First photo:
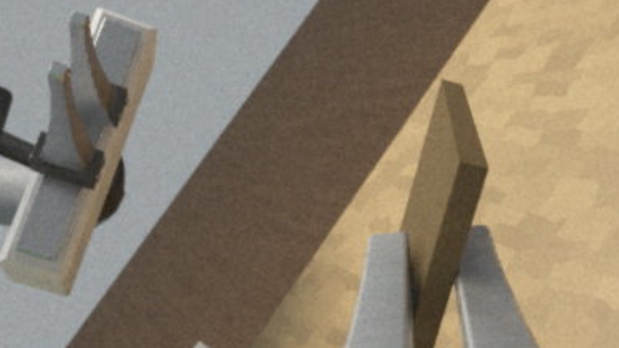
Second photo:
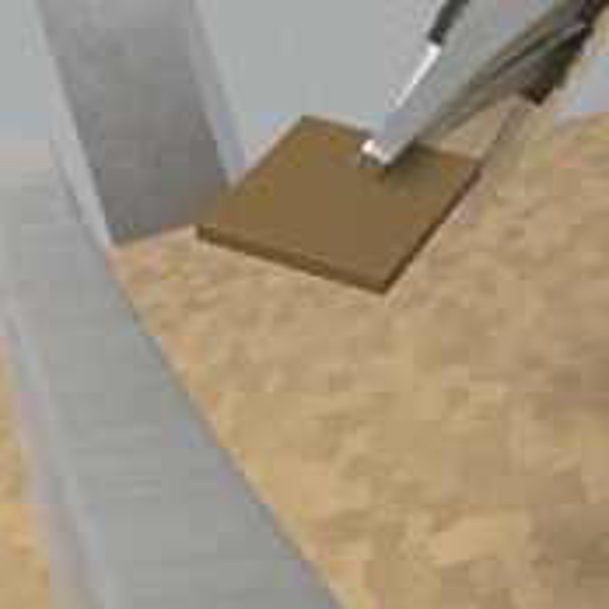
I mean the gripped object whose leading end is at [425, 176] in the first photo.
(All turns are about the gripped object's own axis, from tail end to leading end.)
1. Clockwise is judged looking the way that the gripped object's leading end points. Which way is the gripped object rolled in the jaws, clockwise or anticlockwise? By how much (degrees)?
19.8 degrees clockwise
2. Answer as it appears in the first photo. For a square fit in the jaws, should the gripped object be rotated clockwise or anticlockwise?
anticlockwise
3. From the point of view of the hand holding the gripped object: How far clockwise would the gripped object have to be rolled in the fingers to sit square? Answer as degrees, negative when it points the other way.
-19.8
